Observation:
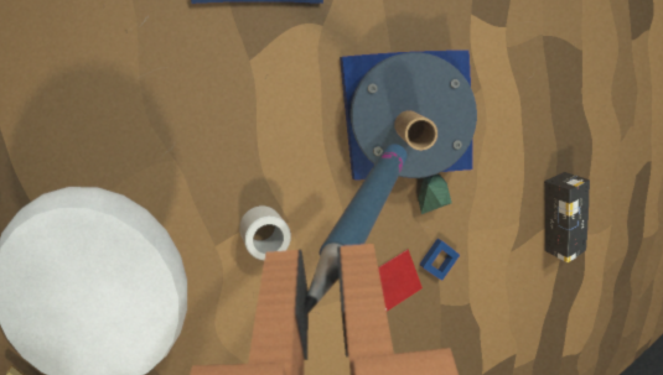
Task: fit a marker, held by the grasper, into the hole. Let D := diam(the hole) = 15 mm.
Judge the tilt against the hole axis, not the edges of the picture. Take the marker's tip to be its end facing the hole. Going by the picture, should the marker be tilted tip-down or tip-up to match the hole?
tip-down

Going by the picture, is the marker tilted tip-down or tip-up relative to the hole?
tip-up

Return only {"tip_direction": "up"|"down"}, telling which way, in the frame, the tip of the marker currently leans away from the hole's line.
{"tip_direction": "up"}

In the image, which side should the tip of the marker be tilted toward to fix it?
Left

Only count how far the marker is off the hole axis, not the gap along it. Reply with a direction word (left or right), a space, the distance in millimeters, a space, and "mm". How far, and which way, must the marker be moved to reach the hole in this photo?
right 15.3 mm

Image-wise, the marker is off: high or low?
Low

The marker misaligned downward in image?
Yes
